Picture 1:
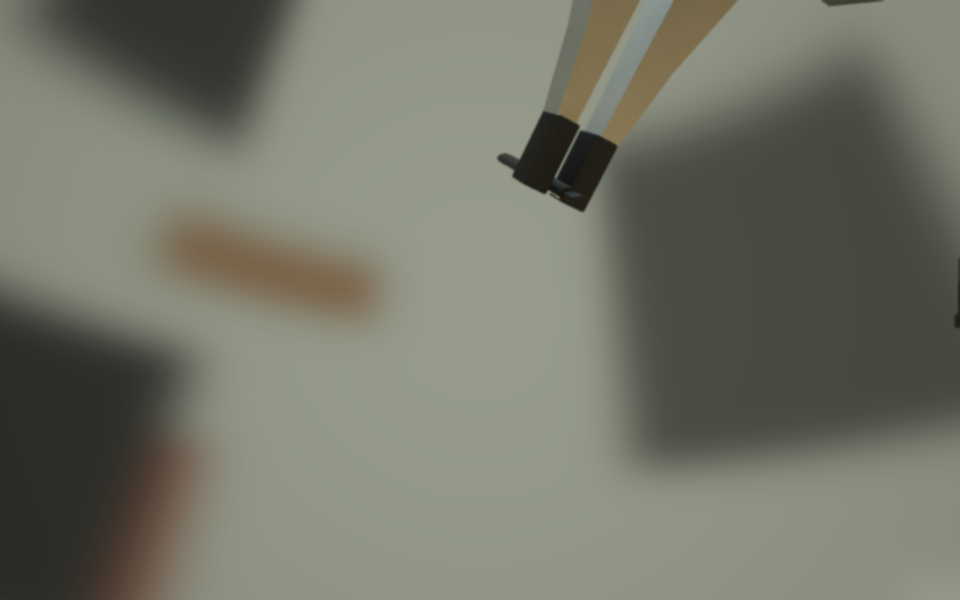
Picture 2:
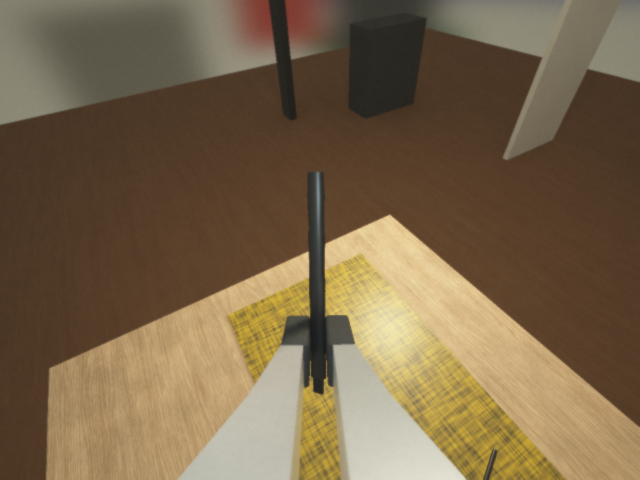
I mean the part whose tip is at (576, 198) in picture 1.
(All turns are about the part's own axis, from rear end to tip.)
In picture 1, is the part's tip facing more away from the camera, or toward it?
Toward

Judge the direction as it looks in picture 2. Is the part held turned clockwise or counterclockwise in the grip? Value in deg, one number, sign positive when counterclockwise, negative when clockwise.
-29.6

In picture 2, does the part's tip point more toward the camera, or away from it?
Away

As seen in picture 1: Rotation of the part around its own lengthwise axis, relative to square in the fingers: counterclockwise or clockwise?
Counterclockwise
